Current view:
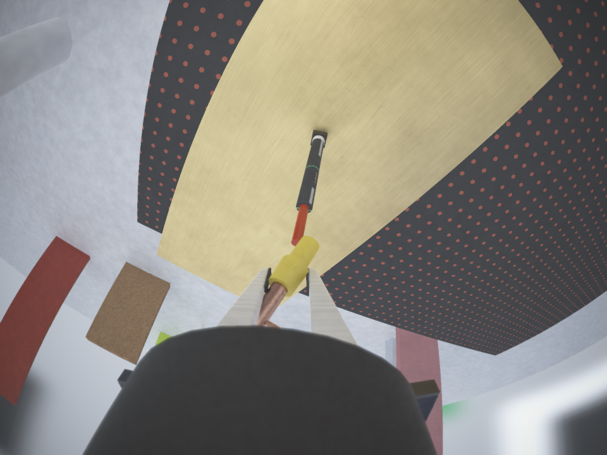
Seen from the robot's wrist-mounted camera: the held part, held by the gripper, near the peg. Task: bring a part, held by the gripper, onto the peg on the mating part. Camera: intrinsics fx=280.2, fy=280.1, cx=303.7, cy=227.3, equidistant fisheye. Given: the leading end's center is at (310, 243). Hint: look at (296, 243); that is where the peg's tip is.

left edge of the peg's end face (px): (291, 241)
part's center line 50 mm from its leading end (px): (263, 310)
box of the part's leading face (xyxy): [301, 235, 319, 250]
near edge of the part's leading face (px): (311, 236)
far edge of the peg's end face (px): (296, 246)
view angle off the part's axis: 52°
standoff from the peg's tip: 2.5 mm
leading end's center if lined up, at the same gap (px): (295, 246)
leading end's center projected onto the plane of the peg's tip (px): (310, 240)
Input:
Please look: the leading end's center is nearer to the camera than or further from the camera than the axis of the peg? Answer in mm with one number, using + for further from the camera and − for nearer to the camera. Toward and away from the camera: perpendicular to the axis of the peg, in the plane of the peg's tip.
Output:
-4.8
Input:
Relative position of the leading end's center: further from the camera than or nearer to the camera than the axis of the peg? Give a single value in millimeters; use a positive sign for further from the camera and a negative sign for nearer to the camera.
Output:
-4.8
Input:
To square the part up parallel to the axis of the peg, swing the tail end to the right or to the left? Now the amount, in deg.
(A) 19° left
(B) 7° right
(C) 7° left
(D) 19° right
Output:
D
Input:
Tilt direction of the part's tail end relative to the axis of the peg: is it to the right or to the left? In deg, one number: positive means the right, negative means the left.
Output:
-19
